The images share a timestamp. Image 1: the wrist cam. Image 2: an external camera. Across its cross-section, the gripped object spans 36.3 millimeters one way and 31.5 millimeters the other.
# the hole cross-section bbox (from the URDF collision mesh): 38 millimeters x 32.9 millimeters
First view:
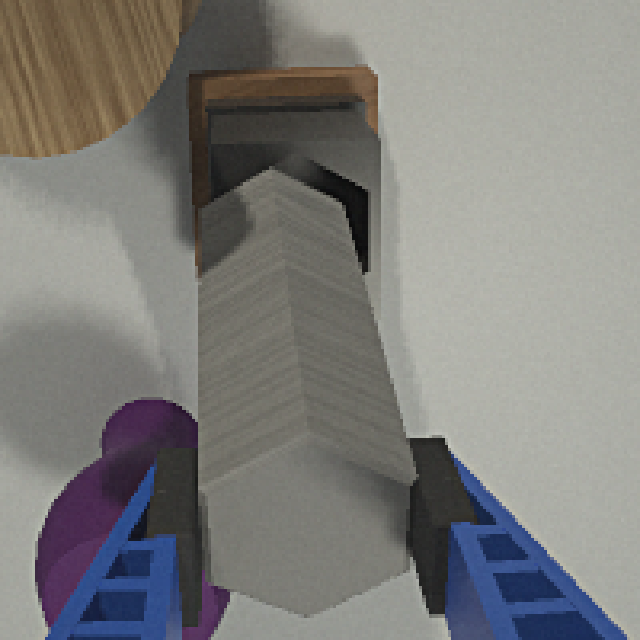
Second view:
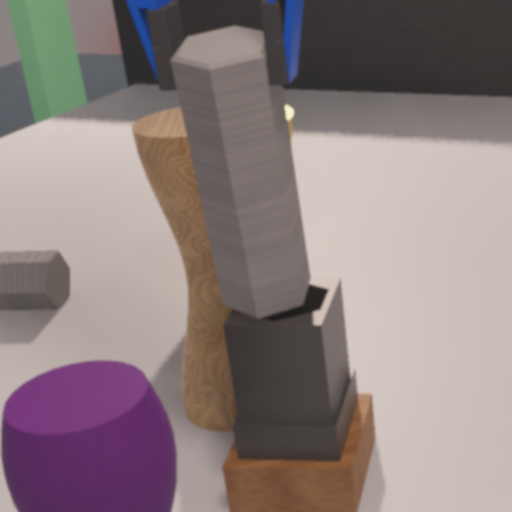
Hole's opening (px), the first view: (297, 233)
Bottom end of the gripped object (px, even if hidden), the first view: (271, 240)
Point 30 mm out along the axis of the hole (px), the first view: (306, 272)
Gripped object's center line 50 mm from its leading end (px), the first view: (286, 355)
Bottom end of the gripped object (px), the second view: (268, 293)
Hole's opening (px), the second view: (284, 299)
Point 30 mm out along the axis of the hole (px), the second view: (275, 228)
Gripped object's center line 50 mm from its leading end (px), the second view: (247, 180)
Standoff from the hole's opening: 3 mm
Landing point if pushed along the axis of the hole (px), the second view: (269, 300)
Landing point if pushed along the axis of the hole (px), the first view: (271, 237)

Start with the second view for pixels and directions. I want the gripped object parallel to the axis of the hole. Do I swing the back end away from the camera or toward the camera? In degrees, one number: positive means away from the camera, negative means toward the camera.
10

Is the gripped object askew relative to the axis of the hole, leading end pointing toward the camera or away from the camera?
Away

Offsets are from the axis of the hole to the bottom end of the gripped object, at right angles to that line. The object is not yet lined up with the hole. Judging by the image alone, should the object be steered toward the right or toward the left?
Toward the right

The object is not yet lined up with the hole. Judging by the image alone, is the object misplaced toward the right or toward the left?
Toward the left

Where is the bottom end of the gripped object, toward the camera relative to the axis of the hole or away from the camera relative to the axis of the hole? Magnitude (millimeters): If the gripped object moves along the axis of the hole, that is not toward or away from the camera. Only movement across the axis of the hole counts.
Away, 1 mm

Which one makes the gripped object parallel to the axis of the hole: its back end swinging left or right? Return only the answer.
Right

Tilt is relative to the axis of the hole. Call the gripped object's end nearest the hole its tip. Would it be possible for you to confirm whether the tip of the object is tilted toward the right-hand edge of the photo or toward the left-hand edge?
It is tilted toward the right-hand edge.
